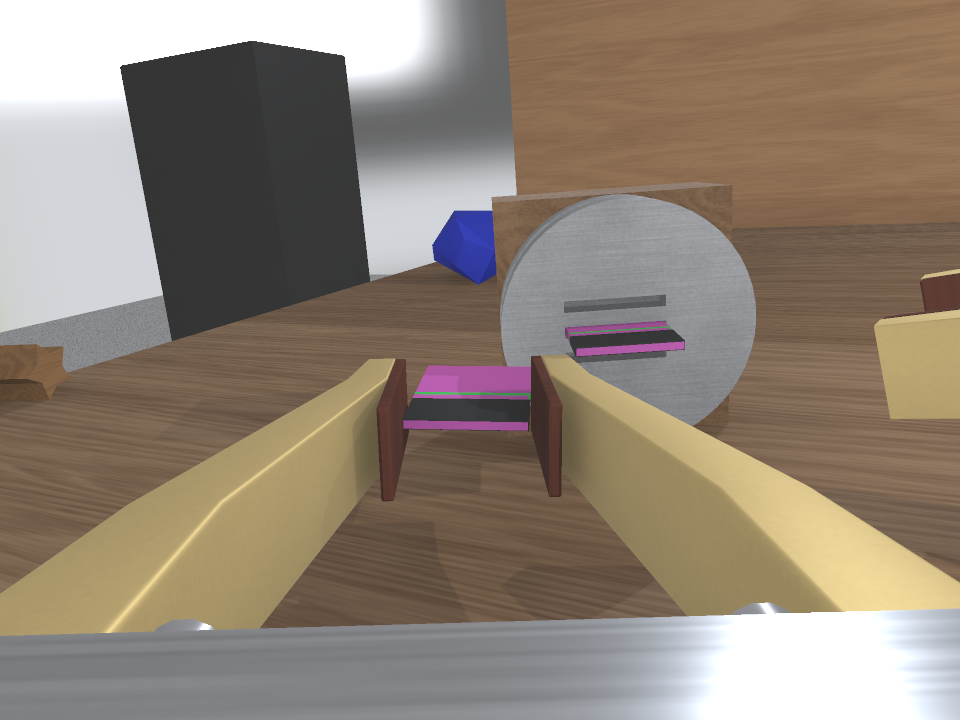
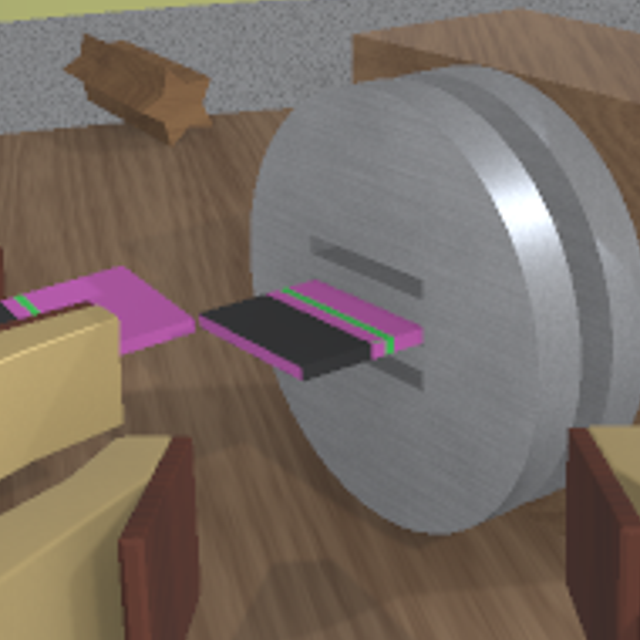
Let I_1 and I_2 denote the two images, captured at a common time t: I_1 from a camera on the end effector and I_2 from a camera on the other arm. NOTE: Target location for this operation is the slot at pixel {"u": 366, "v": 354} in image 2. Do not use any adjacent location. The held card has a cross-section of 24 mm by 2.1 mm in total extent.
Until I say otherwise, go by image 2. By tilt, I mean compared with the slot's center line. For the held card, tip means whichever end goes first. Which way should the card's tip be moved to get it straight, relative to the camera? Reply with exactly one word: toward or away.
away

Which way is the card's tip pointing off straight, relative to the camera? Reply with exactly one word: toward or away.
toward

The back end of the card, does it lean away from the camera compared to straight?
Yes

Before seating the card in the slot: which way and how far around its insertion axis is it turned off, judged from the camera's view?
clockwise 3°

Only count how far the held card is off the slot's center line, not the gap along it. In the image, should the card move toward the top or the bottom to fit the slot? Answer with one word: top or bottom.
bottom

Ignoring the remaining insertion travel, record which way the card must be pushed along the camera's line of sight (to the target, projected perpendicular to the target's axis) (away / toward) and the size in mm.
Toward, 29.2 mm

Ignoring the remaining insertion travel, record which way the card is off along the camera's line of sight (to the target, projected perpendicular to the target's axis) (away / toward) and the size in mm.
Away, 29.2 mm
